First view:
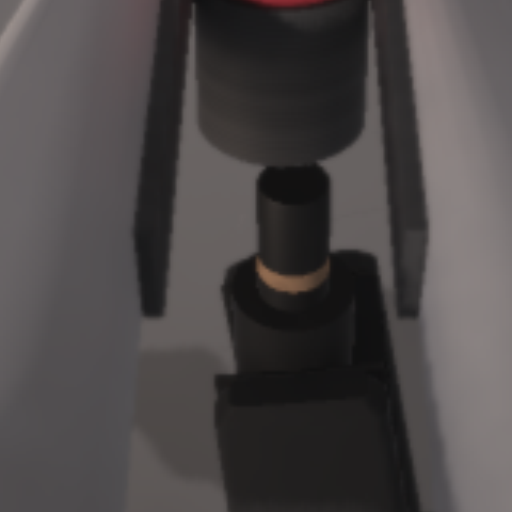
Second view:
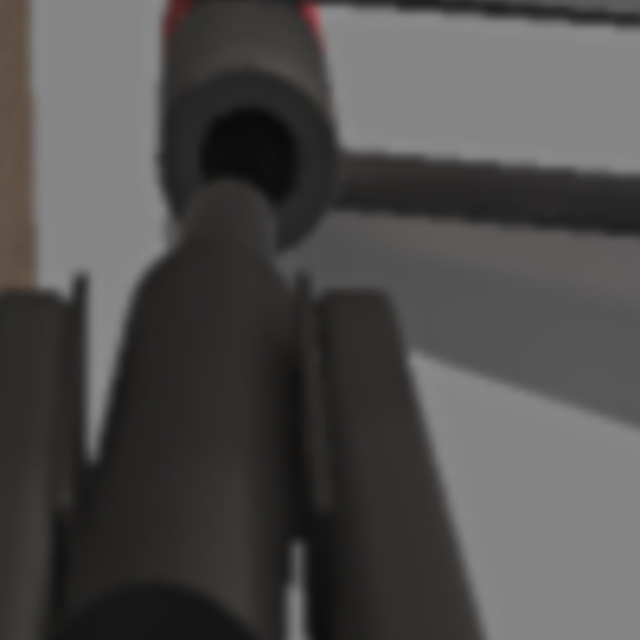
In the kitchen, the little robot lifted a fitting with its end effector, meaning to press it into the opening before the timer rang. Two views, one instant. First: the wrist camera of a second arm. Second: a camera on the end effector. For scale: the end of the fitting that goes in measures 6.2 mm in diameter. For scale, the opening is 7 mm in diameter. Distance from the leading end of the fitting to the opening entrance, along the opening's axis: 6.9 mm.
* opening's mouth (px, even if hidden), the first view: [281, 121]
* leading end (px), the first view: [293, 181]
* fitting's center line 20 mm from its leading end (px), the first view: [293, 342]
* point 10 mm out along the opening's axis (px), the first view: [280, 221]
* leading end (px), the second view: [229, 228]
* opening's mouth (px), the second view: [249, 161]
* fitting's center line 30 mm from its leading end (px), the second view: [186, 536]
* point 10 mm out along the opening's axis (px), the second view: [253, 235]
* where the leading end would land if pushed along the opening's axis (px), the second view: [227, 178]
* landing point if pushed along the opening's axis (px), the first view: [294, 110]
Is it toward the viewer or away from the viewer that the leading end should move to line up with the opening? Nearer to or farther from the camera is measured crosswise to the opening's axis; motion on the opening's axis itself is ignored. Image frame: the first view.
toward
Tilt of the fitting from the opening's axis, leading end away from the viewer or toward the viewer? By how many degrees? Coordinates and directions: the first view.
toward, 5°
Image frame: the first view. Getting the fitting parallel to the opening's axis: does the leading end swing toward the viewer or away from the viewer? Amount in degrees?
away, 5°
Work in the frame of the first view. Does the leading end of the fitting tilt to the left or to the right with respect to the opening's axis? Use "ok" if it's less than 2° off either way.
ok
